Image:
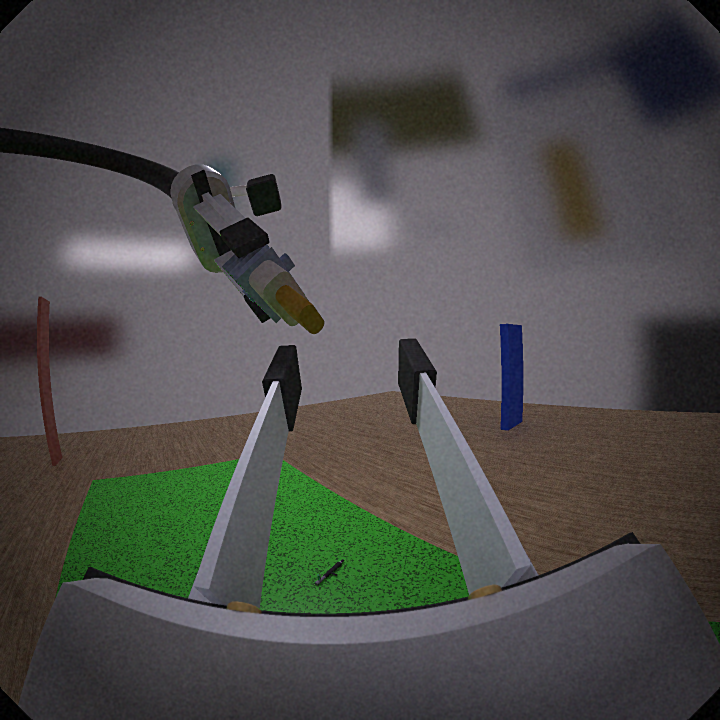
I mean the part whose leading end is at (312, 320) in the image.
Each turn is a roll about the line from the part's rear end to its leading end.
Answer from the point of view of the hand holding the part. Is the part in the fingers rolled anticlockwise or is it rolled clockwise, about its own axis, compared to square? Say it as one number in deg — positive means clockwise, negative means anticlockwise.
16.5

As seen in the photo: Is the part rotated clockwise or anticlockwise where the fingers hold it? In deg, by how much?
16.5° anticlockwise

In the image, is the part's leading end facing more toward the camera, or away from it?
toward

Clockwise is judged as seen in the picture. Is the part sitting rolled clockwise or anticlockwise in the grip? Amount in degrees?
16.5° anticlockwise
